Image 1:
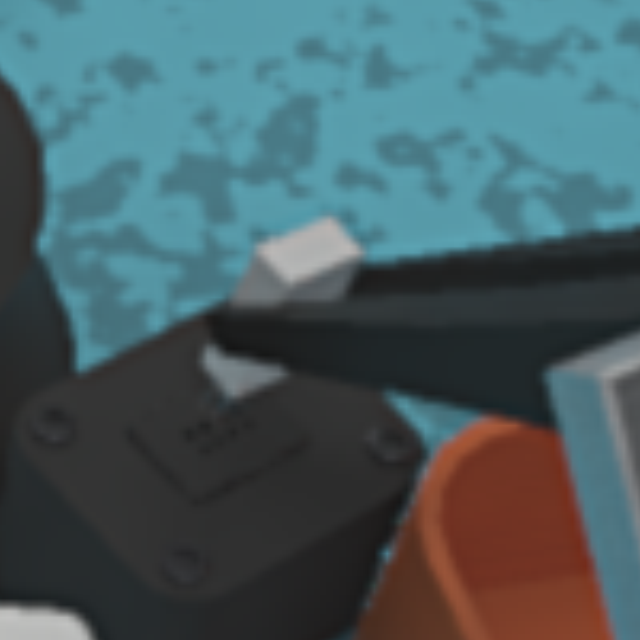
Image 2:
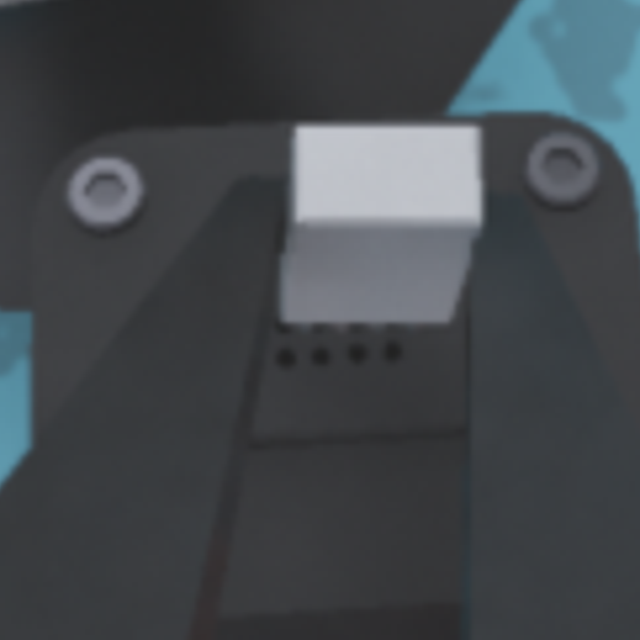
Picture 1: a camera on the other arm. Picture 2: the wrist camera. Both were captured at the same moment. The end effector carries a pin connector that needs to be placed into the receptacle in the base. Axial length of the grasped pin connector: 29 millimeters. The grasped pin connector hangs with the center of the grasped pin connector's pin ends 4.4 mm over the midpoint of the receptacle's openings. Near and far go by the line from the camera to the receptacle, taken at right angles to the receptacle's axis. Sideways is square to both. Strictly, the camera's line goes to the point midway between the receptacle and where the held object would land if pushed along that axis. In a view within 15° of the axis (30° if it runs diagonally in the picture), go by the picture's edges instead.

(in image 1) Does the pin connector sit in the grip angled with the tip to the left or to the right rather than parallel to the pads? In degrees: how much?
4° left

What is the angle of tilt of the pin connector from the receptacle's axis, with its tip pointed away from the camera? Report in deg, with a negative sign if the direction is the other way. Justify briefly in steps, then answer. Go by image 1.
Tip at (234, 399)
20 mm back along its center line: (286, 297)
If it were straight, that would be at (269, 290)
The difference has a component of 1.7 px nearer to the camera
At about 6.14 px/mm, that's 1.7 / 6.14 = 0.3 mm
Its tail end leans asin(0.3 / 20) = 1° that way, so its tip points further from the camera
Final answer: 1

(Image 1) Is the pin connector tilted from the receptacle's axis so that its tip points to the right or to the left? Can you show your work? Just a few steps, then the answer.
Tip at (234, 399)
20 mm back along its center line: (286, 297)
If it were straight, that would be at (269, 290)
The difference has a component of 18.9 px to the right
At about 8.78 px/mm, that's 18.9 / 8.78 = 2.2 mm
Its tail end leans asin(2.2 / 20) = 6° that way, so its tip points to the left
Final answer: left

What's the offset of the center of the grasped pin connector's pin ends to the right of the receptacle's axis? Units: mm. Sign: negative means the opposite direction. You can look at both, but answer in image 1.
0.5

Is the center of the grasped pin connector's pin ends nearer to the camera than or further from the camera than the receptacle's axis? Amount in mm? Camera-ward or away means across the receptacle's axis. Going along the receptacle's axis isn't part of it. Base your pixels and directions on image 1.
1.4 mm further

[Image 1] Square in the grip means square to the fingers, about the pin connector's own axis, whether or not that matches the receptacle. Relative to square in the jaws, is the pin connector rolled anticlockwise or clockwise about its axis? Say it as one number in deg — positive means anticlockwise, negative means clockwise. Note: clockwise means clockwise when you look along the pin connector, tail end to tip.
5

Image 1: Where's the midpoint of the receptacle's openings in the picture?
(220, 429)

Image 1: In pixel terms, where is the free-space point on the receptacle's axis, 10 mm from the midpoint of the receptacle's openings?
(236, 377)

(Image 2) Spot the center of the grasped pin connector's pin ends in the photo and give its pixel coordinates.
(359, 307)

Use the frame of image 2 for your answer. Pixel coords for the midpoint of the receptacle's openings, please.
(338, 337)

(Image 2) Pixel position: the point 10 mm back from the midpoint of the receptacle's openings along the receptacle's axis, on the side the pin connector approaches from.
(338, 284)

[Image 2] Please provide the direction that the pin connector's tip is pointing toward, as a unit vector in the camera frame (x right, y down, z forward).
[-0.07, 0.50, 0.87]

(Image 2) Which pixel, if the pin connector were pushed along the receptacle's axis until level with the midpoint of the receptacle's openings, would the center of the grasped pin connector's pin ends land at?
(358, 330)

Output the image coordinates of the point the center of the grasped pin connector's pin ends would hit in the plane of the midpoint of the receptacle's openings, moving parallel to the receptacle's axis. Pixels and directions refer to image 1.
(227, 422)
